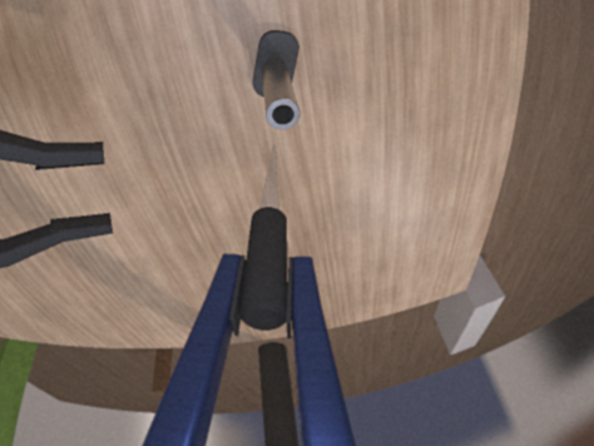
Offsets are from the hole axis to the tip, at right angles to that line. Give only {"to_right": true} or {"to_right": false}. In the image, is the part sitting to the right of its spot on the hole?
{"to_right": false}

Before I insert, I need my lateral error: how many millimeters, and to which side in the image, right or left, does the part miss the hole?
7 mm, left

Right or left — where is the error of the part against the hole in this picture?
Left

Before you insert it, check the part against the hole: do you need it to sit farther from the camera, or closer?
Closer

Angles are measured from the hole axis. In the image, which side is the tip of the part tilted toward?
Right

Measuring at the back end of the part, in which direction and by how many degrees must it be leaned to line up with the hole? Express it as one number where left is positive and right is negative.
-5°

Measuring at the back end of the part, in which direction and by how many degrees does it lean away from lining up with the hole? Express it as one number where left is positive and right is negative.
+5°

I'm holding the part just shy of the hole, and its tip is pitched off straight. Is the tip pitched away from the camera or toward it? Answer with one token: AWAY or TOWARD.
AWAY

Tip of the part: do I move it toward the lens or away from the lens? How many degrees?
Toward the lens, 5°
